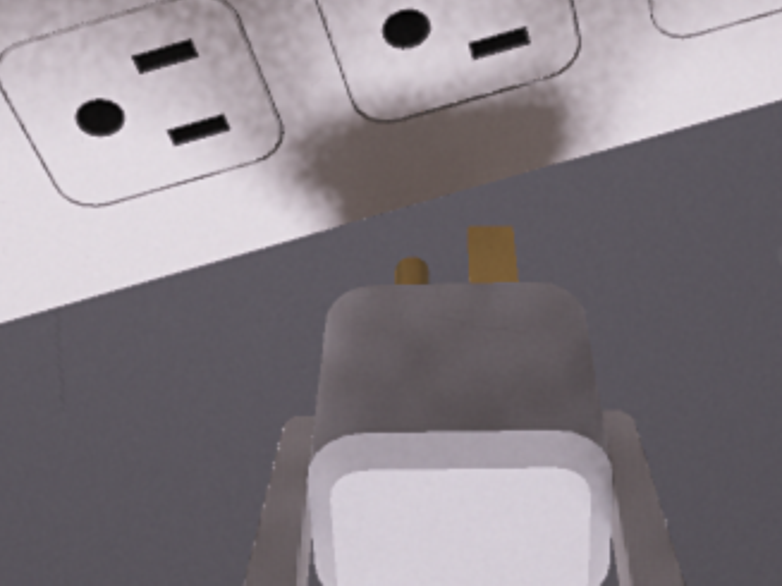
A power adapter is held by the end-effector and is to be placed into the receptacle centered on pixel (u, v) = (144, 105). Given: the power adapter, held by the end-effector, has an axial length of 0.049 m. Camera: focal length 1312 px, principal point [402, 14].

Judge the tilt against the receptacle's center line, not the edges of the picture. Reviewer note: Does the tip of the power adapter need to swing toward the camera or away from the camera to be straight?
The tip needs to swing 11° toward the camera.
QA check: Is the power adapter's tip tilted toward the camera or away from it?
The tip is tilted 11° away from the camera.
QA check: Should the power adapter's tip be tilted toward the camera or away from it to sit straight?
The tip should be tilted 11° toward the camera.
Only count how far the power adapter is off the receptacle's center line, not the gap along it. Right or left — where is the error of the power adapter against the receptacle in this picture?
Right
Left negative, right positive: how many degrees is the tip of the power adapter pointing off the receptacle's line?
9°
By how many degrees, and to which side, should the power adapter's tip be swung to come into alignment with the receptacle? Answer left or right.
9 degrees, left
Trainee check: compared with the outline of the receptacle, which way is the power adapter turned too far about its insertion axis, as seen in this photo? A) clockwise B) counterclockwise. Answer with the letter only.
A
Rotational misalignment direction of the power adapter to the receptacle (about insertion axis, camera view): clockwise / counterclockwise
clockwise
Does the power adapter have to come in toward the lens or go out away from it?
in
